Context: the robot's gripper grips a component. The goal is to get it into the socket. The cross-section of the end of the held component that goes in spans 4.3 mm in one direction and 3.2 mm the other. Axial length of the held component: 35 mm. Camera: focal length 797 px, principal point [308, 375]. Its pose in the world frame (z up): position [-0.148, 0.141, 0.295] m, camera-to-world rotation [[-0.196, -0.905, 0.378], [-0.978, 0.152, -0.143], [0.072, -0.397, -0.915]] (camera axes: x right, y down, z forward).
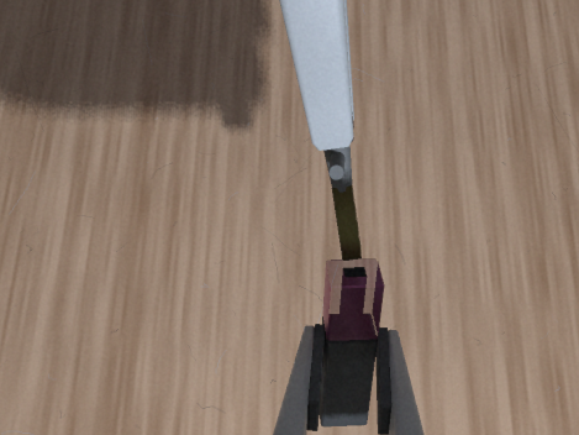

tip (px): [352, 256]
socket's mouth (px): [354, 272]
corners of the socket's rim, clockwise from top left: [342, 267], [364, 267], [367, 276], [345, 277]
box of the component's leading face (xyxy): [342, 252, 361, 261]
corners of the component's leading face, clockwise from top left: [342, 254], [361, 252], [361, 259], [342, 261]
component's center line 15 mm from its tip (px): [343, 193]
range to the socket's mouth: 17.9 cm
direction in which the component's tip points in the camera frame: [0.16, 0.82, 0.55]
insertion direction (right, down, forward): [-0.04, 0.74, 0.67]
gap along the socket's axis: 0.001 m
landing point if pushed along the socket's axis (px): [351, 262]
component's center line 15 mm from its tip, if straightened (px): [357, 197]
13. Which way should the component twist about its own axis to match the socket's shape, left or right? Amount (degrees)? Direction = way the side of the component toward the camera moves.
right, 8°
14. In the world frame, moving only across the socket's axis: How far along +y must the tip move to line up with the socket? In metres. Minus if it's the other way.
0.000
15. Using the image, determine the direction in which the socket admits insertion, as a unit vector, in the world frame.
[-0.41, 0.05, -0.91]
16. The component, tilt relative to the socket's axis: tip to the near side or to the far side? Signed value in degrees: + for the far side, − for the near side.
-7
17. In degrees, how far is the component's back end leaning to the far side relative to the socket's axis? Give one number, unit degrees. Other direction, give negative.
7
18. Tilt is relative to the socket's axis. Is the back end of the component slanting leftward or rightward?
It slants leftward.
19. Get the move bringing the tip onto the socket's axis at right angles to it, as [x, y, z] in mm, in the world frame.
[-3.6, 0.3, 1.6]
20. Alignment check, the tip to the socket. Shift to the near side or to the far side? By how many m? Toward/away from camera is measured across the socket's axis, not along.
near side, 0.004 m
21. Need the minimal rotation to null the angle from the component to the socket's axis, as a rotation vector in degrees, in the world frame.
[8, -10, -4]
